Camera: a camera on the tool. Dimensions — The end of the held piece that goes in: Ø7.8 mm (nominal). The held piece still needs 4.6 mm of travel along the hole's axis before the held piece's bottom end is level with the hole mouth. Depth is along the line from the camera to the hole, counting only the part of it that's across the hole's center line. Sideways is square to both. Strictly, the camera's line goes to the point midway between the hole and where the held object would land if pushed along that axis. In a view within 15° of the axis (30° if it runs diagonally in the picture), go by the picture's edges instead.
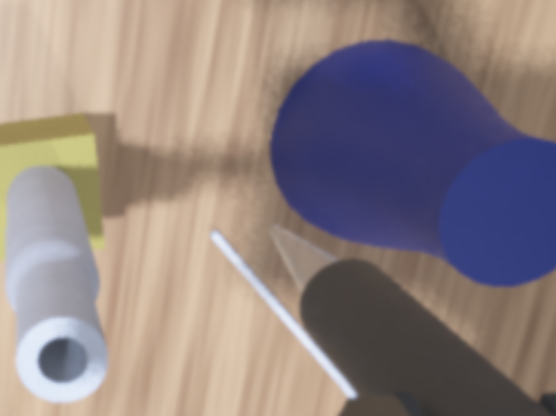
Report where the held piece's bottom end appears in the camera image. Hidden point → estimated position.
(274, 229)
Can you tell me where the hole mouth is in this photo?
(62, 360)
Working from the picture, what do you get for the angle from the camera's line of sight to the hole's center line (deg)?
24
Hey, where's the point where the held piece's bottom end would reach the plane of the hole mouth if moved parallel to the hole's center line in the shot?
(266, 221)
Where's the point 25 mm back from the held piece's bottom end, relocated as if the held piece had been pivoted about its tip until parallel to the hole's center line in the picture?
(329, 284)
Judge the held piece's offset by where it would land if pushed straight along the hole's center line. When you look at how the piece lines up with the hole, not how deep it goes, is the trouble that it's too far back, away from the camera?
No
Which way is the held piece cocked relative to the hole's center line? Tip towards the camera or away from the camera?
Towards
